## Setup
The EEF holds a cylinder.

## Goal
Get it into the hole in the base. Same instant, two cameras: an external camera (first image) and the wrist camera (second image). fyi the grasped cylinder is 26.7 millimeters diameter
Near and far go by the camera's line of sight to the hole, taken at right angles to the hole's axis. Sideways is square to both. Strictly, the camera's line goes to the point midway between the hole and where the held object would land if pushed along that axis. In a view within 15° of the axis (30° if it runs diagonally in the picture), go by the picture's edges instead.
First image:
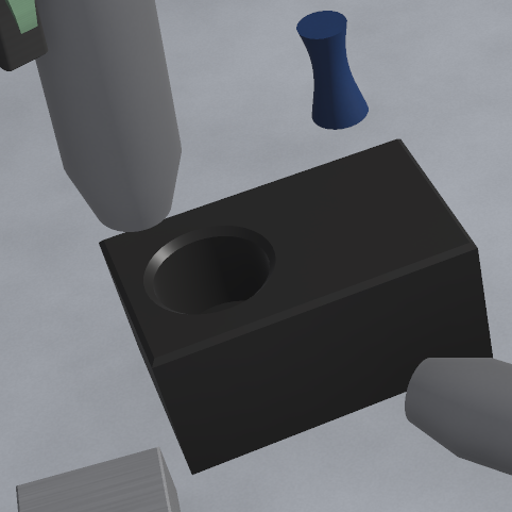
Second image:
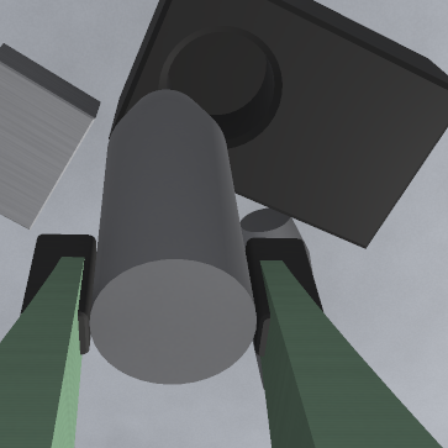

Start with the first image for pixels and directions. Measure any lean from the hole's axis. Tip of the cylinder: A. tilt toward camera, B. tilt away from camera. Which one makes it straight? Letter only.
A

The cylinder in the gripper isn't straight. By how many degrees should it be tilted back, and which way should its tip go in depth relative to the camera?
5.1°, tip toward the camera

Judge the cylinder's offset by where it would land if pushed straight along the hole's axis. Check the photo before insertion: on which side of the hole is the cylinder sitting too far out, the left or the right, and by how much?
The left, 12.7 mm

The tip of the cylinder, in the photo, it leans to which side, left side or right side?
left

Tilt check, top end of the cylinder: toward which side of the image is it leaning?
Right

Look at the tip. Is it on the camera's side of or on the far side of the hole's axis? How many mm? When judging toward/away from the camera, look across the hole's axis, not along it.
camera's side, 6.6 mm
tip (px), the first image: (133, 206)
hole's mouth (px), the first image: (209, 268)
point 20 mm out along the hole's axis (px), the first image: (190, 207)
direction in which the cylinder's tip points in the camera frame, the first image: [-0.04, 0.64, 0.76]
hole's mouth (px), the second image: (220, 90)
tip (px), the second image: (166, 124)
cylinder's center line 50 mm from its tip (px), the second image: (170, 245)
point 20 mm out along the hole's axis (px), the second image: (223, 113)
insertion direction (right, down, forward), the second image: [0.01, -0.53, 0.85]
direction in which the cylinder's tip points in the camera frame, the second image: [-0.03, -0.63, 0.77]
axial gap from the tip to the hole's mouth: 30.0 mm
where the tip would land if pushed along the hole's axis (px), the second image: (168, 89)
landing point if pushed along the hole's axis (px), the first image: (166, 299)

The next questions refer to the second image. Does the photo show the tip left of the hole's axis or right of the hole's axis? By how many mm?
left, 14.2 mm

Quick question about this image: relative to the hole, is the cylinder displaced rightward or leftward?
It's displaced leftward.

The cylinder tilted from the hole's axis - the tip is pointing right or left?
left

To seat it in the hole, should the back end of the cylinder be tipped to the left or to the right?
left
